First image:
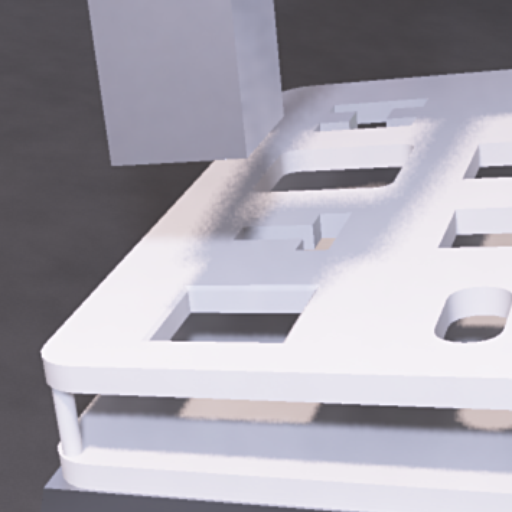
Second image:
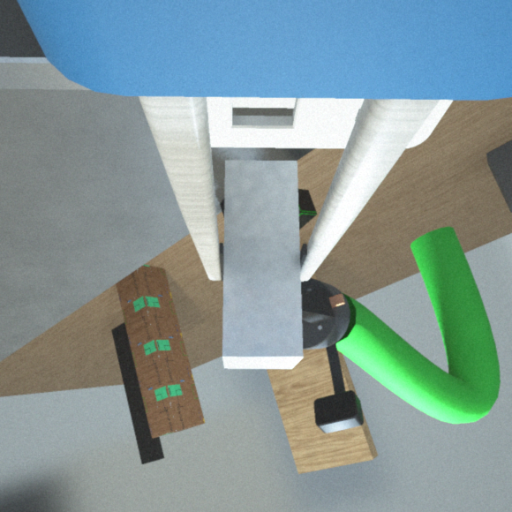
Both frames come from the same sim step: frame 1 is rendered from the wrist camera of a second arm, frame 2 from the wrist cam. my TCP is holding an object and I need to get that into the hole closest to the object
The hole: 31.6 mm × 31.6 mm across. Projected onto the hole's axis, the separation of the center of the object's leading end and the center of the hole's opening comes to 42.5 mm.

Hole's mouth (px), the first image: (231, 312)
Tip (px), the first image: (198, 140)
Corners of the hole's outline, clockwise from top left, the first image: (187, 287), (315, 286), (281, 341), (146, 339)
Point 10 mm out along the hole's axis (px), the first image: (227, 273)
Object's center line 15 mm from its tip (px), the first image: (191, 75)
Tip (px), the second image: (259, 182)
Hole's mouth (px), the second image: (264, 103)
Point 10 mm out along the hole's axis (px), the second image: (265, 121)
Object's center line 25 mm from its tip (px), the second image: (259, 231)
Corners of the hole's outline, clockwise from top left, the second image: (231, 75), (302, 75), (292, 127), (232, 127)
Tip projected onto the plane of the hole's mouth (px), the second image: (258, 103)
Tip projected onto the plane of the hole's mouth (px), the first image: (218, 312)
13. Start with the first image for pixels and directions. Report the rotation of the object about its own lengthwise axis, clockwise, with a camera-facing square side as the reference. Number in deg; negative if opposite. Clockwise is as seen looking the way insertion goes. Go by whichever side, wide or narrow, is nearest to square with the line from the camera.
19.0
